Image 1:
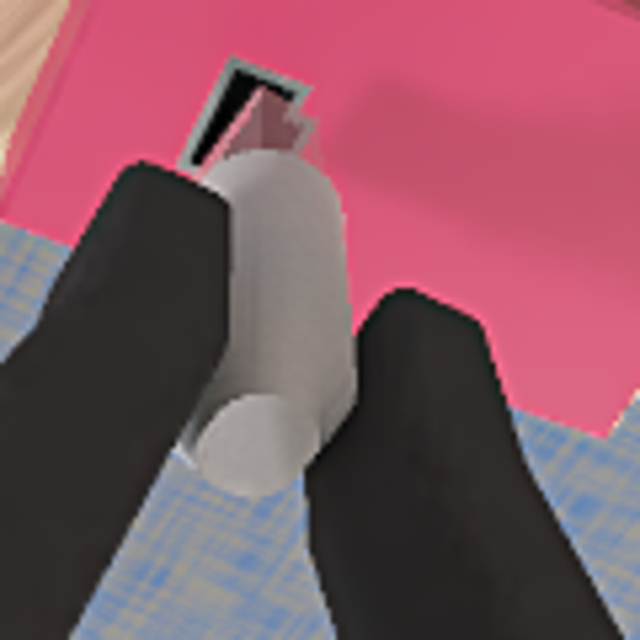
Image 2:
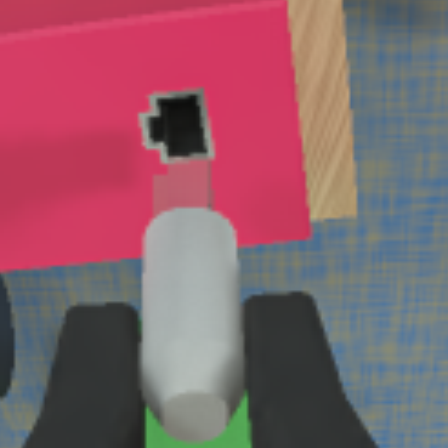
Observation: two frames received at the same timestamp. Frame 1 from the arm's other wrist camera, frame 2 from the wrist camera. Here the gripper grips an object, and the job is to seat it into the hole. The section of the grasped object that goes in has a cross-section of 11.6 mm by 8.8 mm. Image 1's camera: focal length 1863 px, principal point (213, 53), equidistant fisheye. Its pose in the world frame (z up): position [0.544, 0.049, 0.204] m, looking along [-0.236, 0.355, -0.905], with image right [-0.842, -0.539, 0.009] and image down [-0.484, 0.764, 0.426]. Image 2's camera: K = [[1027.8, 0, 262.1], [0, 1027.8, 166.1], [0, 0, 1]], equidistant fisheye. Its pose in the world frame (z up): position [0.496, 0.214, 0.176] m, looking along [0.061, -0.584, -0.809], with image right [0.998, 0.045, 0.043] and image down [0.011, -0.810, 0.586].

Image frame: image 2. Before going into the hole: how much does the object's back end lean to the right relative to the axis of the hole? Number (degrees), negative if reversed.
2

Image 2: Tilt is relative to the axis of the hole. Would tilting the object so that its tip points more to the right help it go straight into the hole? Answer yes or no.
yes

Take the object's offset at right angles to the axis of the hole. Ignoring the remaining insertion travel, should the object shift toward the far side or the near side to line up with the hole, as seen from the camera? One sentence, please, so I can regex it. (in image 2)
It should shift toward the near side.

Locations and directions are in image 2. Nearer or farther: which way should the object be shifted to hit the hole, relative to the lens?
Nearer

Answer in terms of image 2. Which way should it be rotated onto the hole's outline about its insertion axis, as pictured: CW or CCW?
CCW
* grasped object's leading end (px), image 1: (255, 146)
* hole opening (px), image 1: (242, 127)
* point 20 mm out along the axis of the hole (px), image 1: (247, 227)
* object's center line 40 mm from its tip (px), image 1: (256, 387)
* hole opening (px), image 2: (182, 126)
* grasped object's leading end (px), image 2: (188, 186)
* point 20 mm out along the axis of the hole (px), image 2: (179, 201)
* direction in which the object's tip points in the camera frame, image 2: [-0.07, -0.58, 0.81]
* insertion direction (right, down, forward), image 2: [-0.04, -0.59, 0.81]
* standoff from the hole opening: 11 mm
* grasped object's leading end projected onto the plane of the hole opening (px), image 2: (189, 145)
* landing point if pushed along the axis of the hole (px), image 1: (252, 94)

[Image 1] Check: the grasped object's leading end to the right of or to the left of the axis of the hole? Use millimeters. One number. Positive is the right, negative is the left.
1
